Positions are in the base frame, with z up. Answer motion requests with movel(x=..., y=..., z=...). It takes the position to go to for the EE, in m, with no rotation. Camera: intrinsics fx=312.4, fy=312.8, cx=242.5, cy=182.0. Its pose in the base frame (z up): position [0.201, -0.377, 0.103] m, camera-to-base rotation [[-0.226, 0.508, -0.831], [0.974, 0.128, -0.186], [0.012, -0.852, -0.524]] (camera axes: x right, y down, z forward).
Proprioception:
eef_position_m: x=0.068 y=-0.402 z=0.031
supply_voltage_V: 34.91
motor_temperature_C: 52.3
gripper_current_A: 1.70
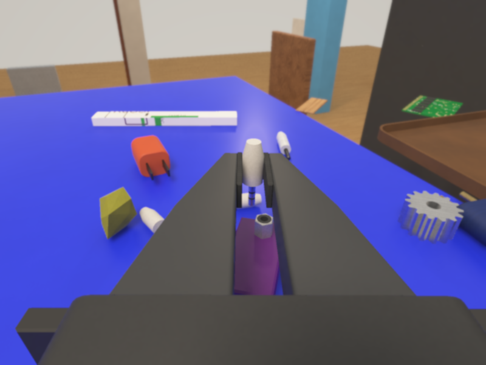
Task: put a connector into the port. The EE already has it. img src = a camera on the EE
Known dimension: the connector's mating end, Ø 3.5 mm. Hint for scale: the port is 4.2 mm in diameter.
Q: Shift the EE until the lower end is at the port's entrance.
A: movel(x=0.067, y=-0.395, z=0.023)
